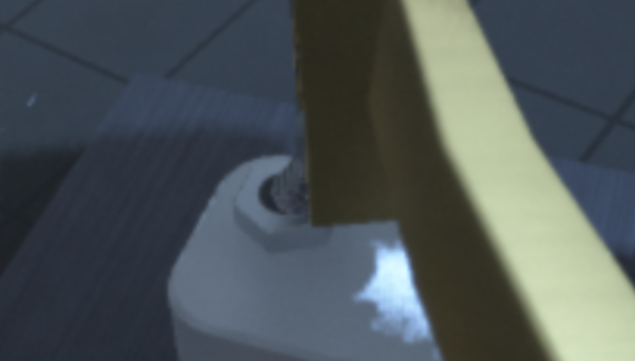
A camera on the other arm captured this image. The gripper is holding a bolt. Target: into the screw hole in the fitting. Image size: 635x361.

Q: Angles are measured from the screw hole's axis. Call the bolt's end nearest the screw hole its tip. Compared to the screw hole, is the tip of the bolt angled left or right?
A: Left.
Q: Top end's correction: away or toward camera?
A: away
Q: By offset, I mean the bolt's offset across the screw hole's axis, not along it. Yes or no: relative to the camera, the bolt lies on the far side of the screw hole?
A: No
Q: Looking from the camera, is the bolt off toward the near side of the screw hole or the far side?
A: Near side
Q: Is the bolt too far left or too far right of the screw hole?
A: right
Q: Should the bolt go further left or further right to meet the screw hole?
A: left
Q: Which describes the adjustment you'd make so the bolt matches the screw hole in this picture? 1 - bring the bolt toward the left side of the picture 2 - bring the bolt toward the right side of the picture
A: 1
